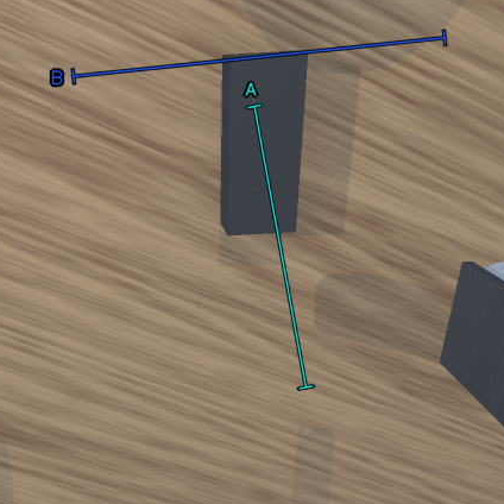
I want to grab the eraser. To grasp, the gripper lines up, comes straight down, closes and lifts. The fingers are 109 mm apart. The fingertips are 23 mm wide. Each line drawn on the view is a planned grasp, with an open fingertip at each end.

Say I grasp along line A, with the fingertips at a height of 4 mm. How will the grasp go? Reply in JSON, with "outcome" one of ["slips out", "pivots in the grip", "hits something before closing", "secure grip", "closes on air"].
{"outcome": "hits something before closing"}
